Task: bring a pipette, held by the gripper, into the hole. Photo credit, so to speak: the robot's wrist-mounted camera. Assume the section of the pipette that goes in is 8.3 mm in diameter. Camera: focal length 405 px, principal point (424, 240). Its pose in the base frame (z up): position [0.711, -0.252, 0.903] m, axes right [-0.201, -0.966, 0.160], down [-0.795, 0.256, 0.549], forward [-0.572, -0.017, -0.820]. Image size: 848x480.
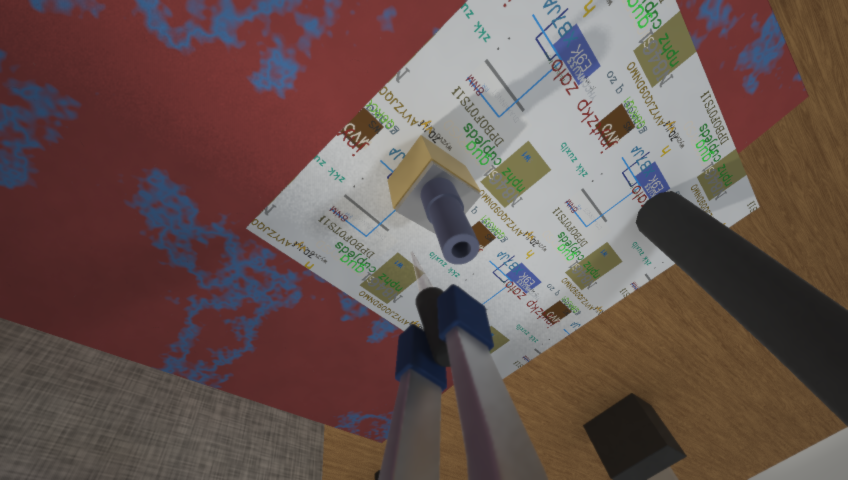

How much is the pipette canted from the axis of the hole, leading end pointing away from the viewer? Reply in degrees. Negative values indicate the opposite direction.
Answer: +5
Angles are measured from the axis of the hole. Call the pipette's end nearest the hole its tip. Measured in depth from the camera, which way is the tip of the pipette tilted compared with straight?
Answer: Away from the camera
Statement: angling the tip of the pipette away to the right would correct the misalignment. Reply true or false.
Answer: true
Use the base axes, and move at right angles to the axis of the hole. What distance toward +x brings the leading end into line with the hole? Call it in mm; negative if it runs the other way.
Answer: -8.0
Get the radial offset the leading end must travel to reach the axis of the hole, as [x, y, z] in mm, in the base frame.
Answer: [-8.0, -28.5, 0.0]
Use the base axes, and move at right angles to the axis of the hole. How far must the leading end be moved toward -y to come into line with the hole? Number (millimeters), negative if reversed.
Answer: +28.5
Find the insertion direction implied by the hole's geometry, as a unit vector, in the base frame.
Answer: [0.00, 0.00, -1.00]
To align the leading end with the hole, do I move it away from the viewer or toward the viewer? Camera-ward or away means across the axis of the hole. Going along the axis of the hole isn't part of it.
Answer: away
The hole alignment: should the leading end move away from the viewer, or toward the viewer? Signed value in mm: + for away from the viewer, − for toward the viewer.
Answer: +9.9
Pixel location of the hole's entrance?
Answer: (461, 249)
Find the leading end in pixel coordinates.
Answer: (411, 252)
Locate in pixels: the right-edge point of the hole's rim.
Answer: (470, 246)
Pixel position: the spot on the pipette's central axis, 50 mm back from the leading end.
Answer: (432, 303)
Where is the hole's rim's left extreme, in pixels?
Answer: (451, 252)
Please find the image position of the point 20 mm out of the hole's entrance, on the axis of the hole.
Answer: (469, 270)
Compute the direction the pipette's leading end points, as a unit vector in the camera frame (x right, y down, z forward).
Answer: [-0.21, -0.45, 0.87]
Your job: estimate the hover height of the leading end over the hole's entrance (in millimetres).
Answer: 1.1 mm
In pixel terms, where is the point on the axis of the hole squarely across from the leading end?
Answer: (461, 250)
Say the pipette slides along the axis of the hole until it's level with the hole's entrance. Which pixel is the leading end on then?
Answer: (411, 251)
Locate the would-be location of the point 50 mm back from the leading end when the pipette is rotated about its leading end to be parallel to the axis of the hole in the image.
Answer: (426, 313)
